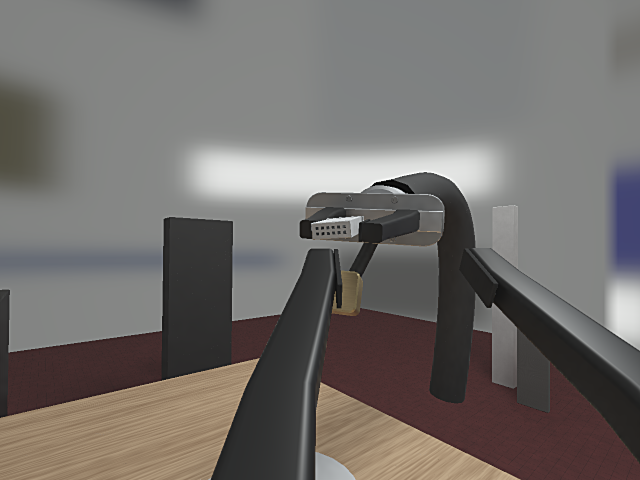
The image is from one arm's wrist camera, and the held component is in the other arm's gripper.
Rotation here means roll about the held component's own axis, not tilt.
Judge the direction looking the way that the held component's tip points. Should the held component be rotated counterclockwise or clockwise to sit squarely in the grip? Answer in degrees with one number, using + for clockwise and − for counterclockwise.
-7

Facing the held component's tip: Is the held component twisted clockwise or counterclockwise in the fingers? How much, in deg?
Counterclockwise, 7 degrees
